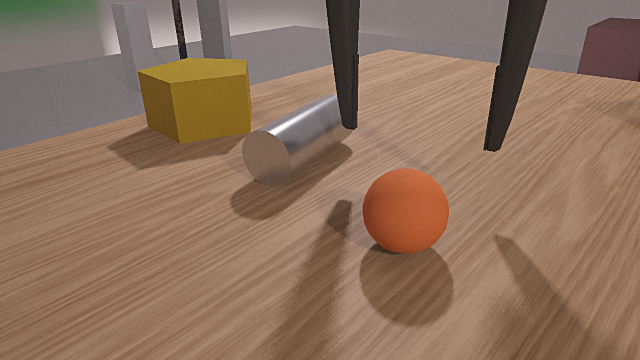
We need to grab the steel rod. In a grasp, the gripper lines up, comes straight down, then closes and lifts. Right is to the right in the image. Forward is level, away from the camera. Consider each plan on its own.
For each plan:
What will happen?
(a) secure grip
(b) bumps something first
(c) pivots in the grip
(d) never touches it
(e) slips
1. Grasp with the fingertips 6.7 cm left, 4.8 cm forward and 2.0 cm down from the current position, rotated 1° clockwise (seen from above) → a
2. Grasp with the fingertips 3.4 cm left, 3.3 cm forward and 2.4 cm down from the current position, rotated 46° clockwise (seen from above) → b
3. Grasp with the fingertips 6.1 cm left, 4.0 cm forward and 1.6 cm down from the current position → a
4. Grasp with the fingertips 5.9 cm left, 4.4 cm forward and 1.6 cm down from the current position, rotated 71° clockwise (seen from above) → b
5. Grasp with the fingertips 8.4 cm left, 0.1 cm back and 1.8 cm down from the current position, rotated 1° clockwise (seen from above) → d
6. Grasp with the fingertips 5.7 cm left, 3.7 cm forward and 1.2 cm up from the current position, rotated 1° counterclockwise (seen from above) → d
